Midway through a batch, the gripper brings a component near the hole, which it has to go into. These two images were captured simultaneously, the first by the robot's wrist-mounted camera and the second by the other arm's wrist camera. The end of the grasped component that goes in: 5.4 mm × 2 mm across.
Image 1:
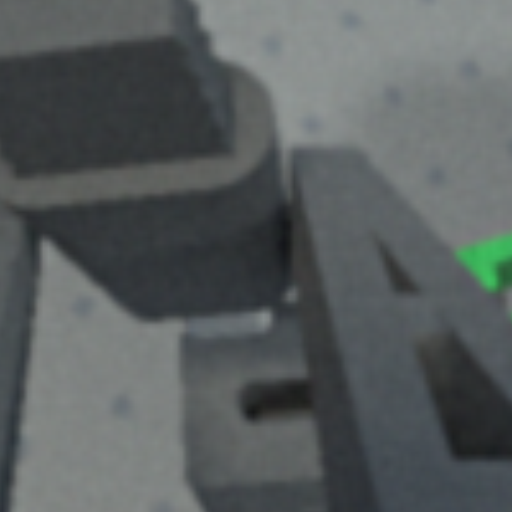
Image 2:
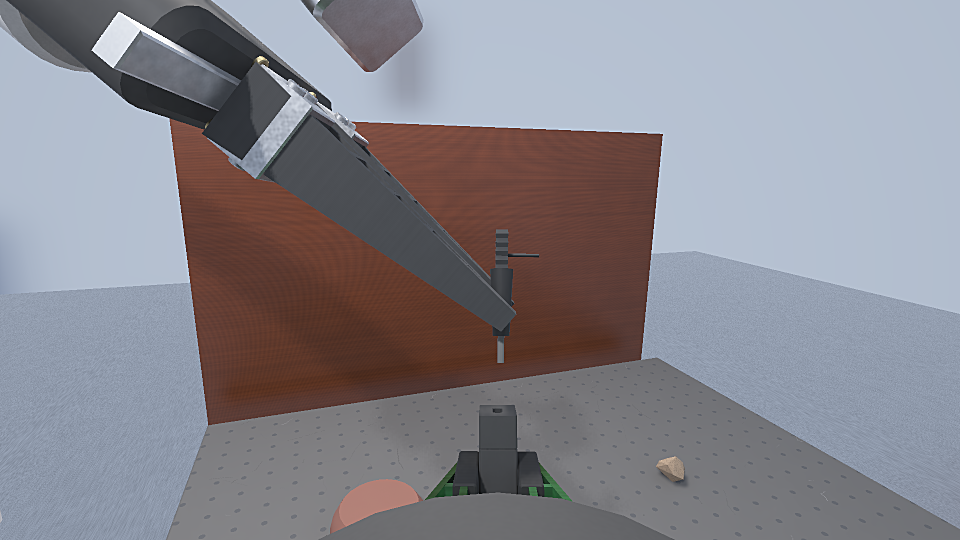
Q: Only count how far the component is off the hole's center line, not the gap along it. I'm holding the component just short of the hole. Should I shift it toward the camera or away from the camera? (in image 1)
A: I should shift it toward the camera.
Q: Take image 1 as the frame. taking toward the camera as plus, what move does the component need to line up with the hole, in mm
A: +1.6 mm
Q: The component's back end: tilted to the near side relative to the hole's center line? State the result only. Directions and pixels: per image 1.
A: no
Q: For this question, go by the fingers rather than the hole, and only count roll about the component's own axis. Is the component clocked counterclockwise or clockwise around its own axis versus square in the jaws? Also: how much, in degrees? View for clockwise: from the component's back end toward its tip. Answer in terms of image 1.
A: 0 degrees
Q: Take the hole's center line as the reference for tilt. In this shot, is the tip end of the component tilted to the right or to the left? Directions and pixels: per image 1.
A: It's tilted to the right.
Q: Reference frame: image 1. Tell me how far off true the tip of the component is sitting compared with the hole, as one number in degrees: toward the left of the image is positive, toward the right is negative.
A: -4°
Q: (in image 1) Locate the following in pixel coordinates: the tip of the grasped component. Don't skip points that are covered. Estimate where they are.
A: (230, 320)
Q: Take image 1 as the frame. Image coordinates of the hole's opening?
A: (280, 398)
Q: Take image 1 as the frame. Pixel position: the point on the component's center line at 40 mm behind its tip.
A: (61, 22)
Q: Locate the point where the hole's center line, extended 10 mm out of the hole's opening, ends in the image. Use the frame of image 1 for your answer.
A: (266, 355)
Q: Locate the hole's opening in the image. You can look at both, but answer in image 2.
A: (497, 410)
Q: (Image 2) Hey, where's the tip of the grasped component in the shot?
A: (500, 362)
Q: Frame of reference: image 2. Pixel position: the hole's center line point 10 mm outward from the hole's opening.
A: (497, 376)
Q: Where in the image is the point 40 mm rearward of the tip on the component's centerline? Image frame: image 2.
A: (501, 235)
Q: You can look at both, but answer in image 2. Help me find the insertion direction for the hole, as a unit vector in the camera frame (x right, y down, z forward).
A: [0.01, 1.00, -0.06]
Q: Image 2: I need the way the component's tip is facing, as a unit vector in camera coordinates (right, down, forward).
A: [-0.02, 0.99, -0.13]
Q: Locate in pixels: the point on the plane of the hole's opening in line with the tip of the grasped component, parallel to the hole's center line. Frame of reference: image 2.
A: (501, 408)
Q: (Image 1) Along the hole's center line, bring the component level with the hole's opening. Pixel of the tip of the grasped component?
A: (254, 384)
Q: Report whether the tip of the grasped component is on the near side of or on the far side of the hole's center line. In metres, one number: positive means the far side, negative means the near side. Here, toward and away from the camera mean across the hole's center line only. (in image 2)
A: 0.0019
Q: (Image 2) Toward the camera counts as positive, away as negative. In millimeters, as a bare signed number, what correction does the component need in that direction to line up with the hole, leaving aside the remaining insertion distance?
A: 1.9
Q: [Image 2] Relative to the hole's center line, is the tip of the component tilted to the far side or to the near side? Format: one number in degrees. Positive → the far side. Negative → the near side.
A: -4
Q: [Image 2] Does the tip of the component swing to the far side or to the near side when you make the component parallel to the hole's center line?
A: far side
